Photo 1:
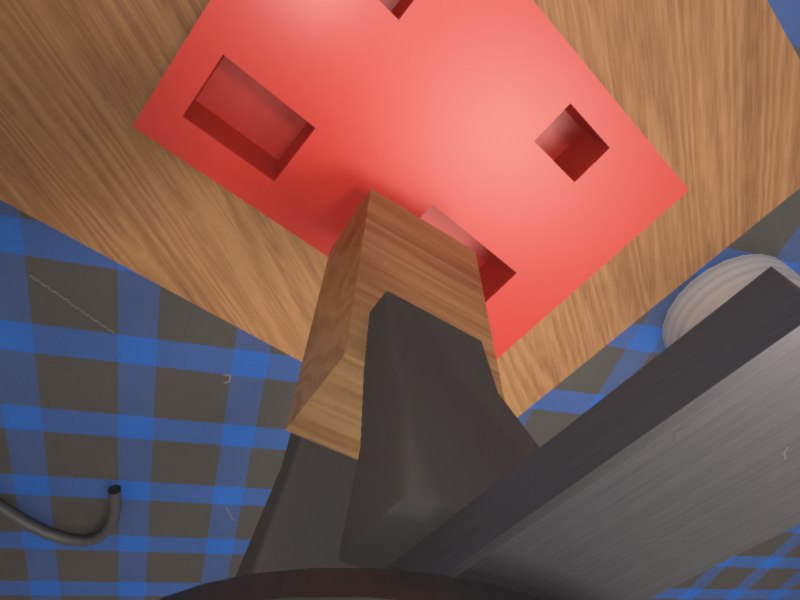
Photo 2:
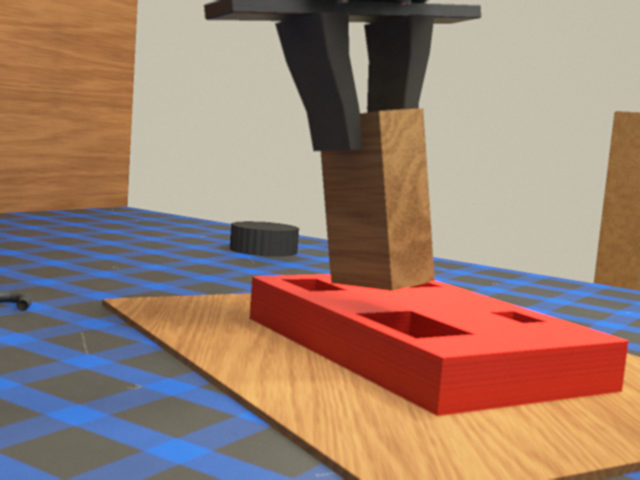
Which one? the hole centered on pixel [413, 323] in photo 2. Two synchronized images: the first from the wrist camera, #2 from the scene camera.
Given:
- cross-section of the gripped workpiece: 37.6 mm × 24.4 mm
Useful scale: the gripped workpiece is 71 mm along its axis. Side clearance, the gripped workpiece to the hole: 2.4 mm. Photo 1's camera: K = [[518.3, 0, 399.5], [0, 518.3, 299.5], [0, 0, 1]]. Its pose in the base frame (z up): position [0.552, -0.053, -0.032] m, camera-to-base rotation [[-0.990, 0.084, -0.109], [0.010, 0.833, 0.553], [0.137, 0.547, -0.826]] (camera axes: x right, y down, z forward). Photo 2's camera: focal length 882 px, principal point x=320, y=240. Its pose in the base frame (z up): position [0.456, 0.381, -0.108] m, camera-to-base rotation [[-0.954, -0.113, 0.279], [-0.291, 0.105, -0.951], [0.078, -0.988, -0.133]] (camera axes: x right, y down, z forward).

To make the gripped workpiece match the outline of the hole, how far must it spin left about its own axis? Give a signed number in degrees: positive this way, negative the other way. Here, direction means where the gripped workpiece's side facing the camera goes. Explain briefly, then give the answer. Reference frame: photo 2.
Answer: Across its tip, its midline runs from x=360, y=287 to x=402, y=277
Matched to the hole, that would run from x=357, y=286 to x=405, y=277
So it's rolled about 9° right
=> 9
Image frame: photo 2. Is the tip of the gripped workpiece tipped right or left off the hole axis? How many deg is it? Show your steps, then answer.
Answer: Tip at x=381, y=282
50 mm back along its center line: x=373, y=162
If it were straight, that would be at x=392, y=163
The difference has a component of 19.3 px left
At about 2.43 px/mm, that's 19.3 / 2.43 = 7.9 mm
Its tail end leans asin(7.9 / 50) = 9° that way, so its tip points right
=> 9° right
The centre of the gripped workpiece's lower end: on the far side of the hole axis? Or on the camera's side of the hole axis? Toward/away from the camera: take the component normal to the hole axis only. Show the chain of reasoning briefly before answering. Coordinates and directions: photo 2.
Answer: Photo 2: tip at x=381, y=282, hole at x=413, y=323
Photo 1: tip at x=402, y=250, hole at x=447, y=270
Let g be the gap along the axis, d the offset away from photo 2's camera, and s the offset to the right in photo 2
s ≈ -14.2 mm
In photo 2 it looks 15.9 mm out along the axis: 0.98 g + 0.22 d = 15.9
In photo 1 it looks -11.0 mm out along the axis: 0.54 g - 0.82 d + 0.16 s = -11.0
Solving: g = 12.1 mm, d = 18.6 mm
=> Far side
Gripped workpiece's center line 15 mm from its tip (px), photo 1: x=401, y=277
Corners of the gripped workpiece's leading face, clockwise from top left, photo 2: x=330, y=283, x=372, y=273, x=434, y=280, x=392, y=291
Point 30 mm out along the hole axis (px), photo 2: x=420, y=249
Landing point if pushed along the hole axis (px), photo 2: x=379, y=310
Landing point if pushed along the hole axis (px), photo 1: x=397, y=233
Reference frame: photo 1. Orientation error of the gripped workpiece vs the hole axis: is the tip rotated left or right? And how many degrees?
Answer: 9° right
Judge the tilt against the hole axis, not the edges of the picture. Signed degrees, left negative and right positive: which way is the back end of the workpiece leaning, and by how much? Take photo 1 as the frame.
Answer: -9°
